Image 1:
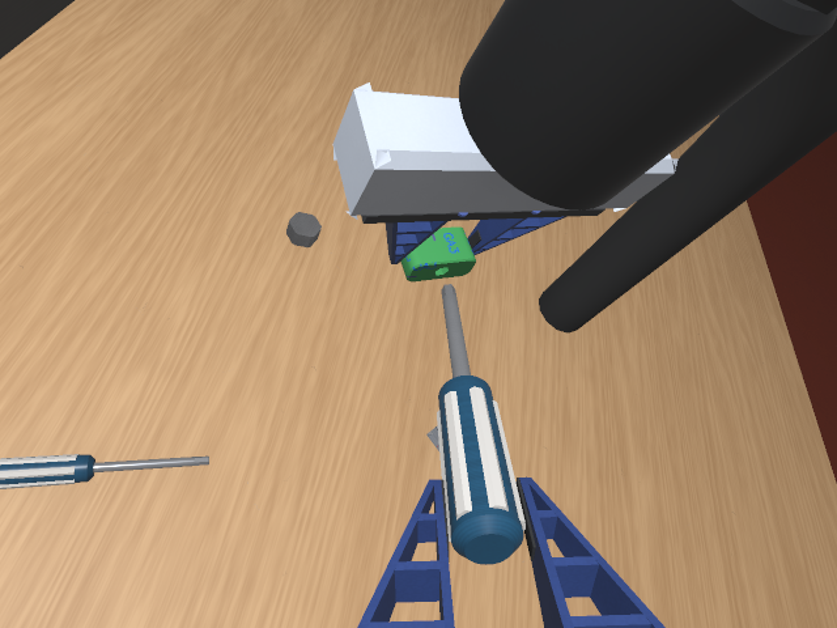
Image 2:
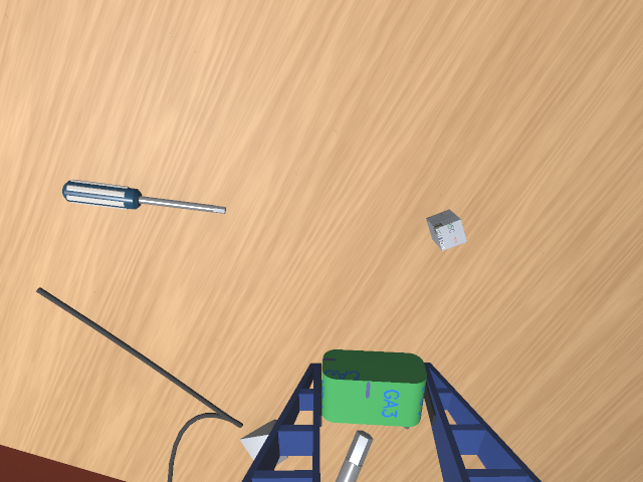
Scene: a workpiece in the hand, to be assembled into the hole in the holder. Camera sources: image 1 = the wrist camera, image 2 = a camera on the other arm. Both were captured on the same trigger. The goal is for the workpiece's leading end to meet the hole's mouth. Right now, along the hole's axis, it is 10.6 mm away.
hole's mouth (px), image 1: (441, 271)
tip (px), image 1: (448, 289)
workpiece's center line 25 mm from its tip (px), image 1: (452, 317)
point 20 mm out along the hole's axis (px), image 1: (455, 308)
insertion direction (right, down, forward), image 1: [-0.29, -0.87, 0.40]
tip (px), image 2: (365, 434)
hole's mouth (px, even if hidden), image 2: (369, 409)
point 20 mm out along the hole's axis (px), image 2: (366, 449)
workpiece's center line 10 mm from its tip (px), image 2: (354, 460)
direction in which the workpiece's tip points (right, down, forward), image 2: [0.41, -0.91, 0.11]
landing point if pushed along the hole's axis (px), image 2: (367, 411)
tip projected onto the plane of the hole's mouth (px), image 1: (441, 270)
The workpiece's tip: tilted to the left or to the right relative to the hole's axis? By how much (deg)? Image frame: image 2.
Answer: 18 deg right
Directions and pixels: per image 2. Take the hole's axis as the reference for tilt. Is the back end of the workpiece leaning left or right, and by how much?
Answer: Left, 18°
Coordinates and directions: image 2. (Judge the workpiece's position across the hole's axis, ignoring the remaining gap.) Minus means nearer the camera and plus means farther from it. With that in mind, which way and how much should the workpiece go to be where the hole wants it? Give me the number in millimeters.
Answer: +1.4 mm
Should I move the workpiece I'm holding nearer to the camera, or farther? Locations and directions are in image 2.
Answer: I should move it farther.
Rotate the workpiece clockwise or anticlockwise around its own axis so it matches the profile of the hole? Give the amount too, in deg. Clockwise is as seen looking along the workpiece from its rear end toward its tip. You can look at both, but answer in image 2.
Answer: 16 deg clockwise
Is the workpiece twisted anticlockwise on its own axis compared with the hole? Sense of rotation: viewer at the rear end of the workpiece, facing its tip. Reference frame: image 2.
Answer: yes
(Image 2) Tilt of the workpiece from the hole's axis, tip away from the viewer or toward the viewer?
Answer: away
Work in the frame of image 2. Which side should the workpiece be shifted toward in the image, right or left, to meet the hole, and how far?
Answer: Right, 0.8 mm
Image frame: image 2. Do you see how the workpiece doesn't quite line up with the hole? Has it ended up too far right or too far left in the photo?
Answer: It's ended up too far left.
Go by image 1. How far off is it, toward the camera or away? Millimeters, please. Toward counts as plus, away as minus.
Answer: +1.6 mm
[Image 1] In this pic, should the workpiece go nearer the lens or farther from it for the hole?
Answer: Farther
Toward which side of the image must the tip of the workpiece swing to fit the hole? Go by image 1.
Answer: Left
